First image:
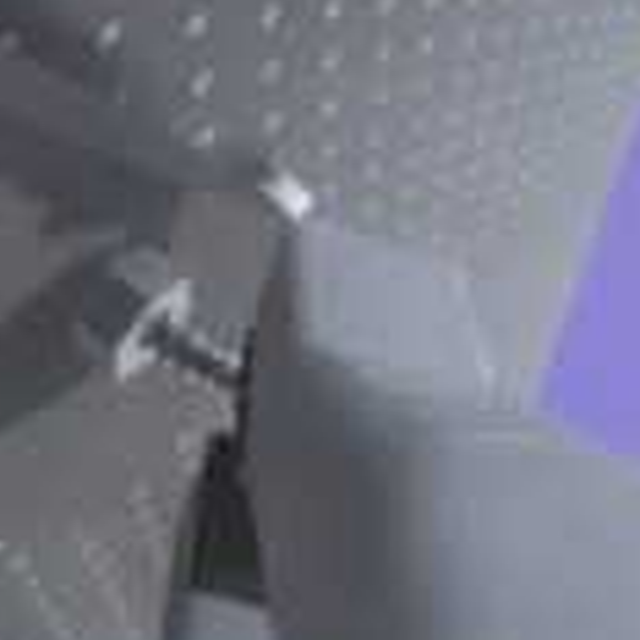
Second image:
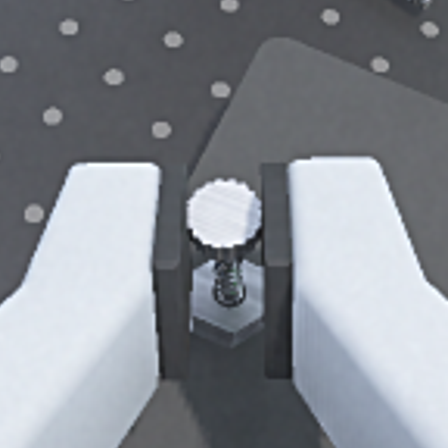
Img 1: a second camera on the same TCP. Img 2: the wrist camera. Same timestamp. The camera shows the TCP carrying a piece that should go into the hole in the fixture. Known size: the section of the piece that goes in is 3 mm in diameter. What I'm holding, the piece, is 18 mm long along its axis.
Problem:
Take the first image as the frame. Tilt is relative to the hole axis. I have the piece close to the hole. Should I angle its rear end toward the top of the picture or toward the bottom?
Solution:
Bottom
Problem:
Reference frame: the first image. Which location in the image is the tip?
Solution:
x=156, y=332
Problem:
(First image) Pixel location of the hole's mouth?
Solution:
x=153, y=329
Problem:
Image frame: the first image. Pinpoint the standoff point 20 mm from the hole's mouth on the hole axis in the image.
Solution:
x=362, y=491
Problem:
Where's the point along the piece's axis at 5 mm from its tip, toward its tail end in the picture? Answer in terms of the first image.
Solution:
x=209, y=365
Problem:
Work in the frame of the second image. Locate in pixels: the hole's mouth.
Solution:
x=229, y=292
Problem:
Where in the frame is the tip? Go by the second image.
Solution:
x=229, y=292
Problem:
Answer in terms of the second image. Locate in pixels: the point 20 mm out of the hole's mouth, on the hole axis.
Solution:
x=249, y=204
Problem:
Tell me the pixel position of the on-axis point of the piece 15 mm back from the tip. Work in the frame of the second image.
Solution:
x=225, y=227
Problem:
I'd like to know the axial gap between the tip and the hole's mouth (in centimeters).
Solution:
0.03 cm
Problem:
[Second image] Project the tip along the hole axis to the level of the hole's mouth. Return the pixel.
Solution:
x=229, y=293
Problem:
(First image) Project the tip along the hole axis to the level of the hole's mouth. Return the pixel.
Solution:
x=152, y=330
